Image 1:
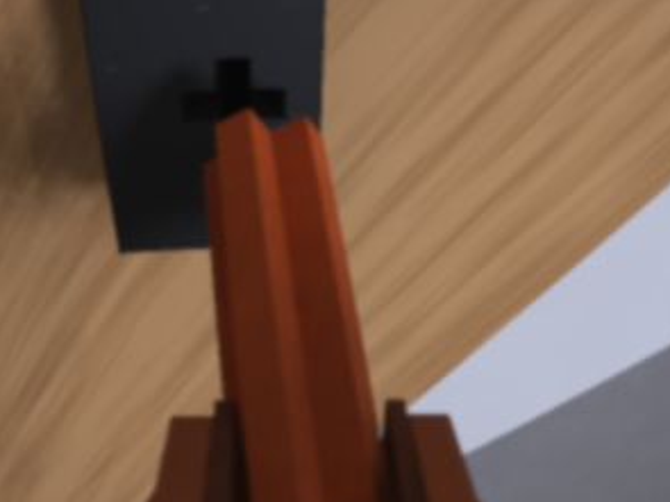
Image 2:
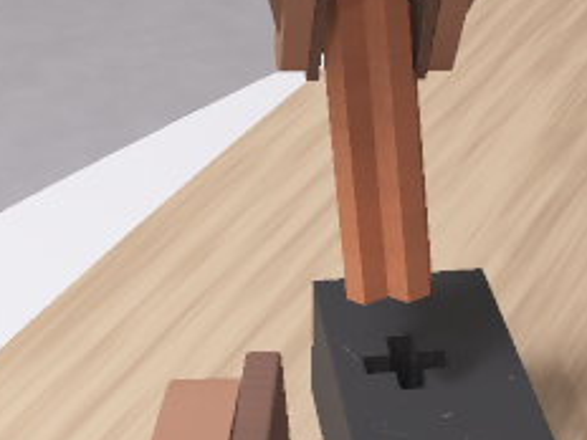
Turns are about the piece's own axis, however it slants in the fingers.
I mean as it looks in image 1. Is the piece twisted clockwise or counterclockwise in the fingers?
Counterclockwise
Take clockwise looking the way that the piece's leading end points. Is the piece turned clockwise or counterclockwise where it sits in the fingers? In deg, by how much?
28 degrees counterclockwise
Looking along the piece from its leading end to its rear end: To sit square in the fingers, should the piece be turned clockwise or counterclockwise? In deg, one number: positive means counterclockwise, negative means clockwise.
28
